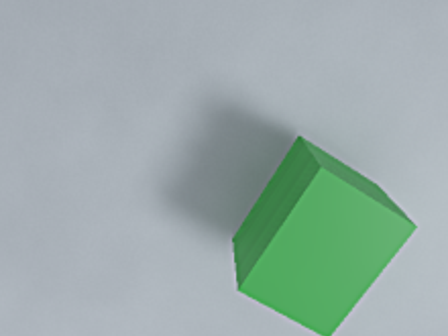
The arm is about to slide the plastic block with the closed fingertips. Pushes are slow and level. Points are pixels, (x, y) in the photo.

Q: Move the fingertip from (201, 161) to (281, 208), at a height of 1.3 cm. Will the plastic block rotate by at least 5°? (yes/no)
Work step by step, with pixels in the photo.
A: In the photo, it goes mostly right.
The center of mass is at (313, 233). Projected to the push's height, it's at (309, 225).
The push's line passes through the center of mass.
Pushing right, through the center of mass, slides it with almost no turn.
Answer: no
